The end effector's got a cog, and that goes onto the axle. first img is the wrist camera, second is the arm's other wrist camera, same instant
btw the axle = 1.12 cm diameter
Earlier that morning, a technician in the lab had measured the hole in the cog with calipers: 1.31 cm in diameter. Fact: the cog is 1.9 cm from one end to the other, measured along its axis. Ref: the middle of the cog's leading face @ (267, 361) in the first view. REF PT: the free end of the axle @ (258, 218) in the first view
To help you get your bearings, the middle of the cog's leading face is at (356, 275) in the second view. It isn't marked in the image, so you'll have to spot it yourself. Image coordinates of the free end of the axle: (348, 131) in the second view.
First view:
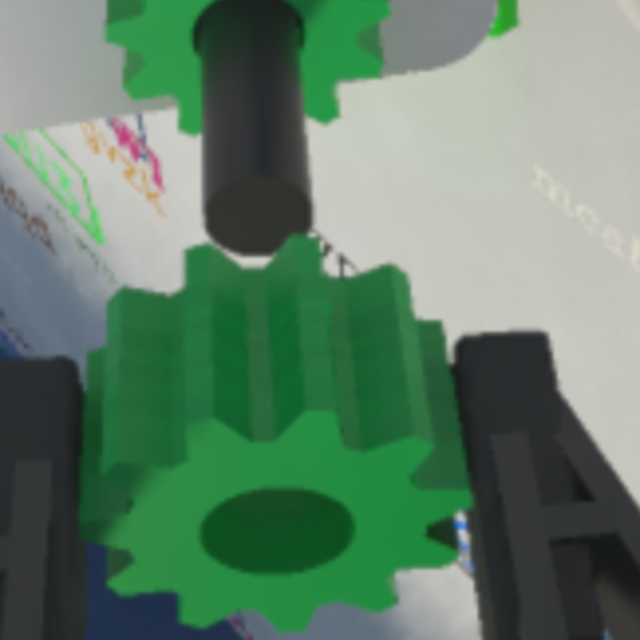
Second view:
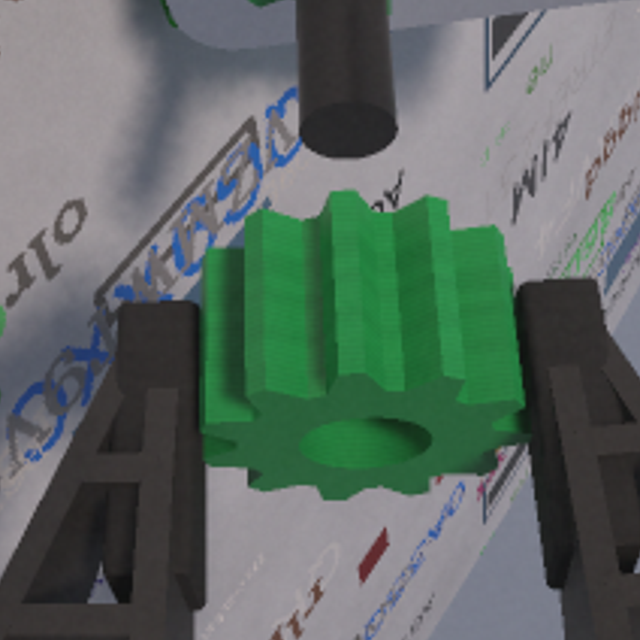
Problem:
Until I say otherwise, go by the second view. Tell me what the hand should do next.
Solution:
It's lined up and straight, so guide it straight on.
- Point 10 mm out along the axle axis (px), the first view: (262, 290)
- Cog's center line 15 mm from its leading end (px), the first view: (275, 494)
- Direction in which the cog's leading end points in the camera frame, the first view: [-0.06, -0.64, 0.76]
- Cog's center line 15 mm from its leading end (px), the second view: (363, 406)
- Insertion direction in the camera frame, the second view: [-0.07, -0.79, 0.61]
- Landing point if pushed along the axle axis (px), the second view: (348, 130)
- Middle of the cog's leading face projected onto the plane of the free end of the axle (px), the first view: (259, 219)
